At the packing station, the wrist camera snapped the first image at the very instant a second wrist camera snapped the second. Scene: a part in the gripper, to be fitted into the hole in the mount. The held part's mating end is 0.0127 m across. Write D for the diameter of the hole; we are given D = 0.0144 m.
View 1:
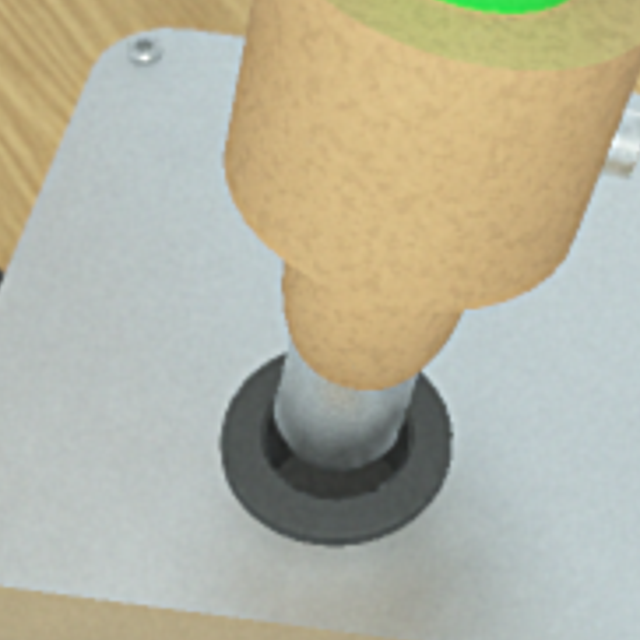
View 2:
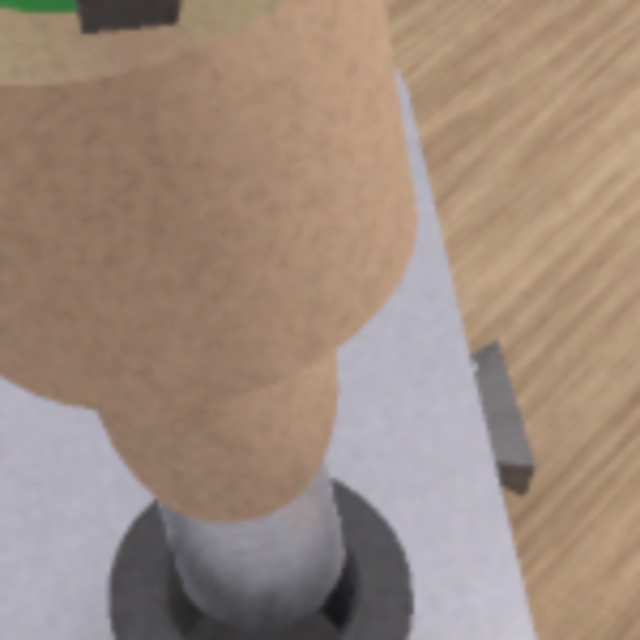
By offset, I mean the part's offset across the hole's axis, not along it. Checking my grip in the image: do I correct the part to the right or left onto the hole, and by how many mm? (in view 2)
Left, 0.7 mm
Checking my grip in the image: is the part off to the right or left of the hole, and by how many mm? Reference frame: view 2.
Right, 0.7 mm
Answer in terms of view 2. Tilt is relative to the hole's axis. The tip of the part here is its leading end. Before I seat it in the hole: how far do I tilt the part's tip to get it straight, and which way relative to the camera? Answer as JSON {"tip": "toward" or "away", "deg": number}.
{"tip": "away", "deg": 8}
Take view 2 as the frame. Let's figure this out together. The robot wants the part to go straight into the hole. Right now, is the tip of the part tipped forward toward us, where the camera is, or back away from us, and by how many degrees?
Forward toward us, 8 degrees.
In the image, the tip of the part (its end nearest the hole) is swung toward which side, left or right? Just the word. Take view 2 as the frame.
right
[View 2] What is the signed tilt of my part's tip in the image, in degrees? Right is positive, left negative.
7°
